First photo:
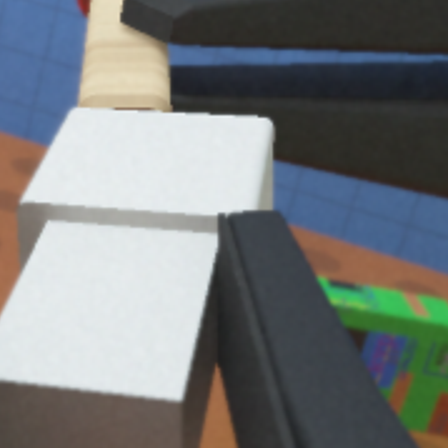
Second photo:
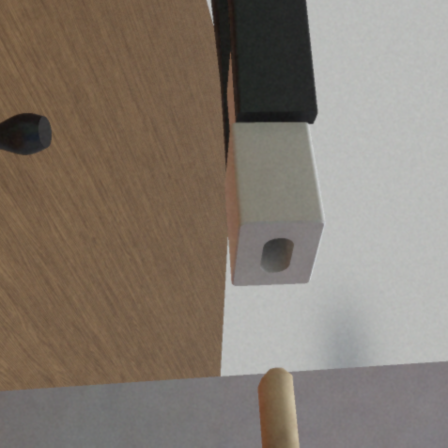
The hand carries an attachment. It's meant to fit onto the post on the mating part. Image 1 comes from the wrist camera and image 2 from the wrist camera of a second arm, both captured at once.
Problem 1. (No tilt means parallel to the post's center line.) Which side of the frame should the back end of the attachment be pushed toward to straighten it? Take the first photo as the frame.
Right
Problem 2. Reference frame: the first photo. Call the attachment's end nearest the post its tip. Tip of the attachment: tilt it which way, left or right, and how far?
9° to the left
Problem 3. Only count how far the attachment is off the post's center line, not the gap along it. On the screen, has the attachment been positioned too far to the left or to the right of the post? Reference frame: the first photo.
It has been positioned too far to the right.
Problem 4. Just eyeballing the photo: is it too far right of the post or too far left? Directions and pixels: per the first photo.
It's too far right.
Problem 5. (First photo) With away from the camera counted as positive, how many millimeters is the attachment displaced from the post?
-1.6 mm
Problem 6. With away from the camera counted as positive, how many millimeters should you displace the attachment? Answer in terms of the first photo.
1.6 mm
